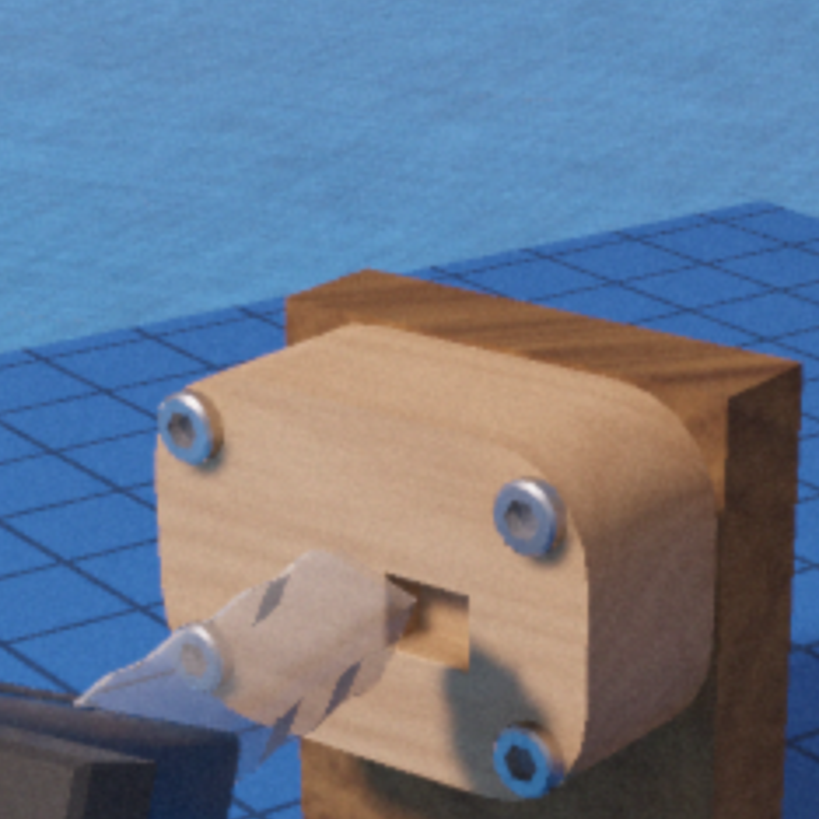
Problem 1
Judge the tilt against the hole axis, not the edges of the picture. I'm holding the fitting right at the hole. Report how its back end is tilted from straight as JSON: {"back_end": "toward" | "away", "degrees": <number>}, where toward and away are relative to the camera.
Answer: {"back_end": "toward", "degrees": 6.8}
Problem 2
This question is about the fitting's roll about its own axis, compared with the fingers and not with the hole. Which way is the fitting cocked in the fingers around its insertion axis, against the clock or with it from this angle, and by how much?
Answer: With the clock, 23.1°
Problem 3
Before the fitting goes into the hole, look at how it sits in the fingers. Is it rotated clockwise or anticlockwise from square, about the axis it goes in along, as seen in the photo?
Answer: It's rotated clockwise from square.
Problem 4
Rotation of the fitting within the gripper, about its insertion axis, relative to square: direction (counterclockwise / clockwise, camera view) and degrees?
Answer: clockwise, 23.1°
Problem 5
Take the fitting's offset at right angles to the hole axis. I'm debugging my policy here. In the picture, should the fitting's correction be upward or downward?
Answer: Downward
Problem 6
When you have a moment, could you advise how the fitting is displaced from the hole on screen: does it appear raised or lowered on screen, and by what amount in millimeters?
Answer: Raised, 4 mm
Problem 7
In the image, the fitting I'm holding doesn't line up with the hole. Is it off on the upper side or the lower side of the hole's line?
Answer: upper
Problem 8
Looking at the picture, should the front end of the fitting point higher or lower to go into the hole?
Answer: lower
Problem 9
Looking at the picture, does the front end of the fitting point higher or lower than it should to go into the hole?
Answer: higher
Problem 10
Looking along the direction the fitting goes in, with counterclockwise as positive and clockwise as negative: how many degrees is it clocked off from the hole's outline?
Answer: -23.1°
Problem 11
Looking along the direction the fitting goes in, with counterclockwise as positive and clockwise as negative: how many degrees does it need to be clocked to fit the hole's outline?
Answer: 23.1°
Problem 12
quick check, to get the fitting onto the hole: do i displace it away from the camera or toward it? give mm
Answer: away from the camera, 6 mm
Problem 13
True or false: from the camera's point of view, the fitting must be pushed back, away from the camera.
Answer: True
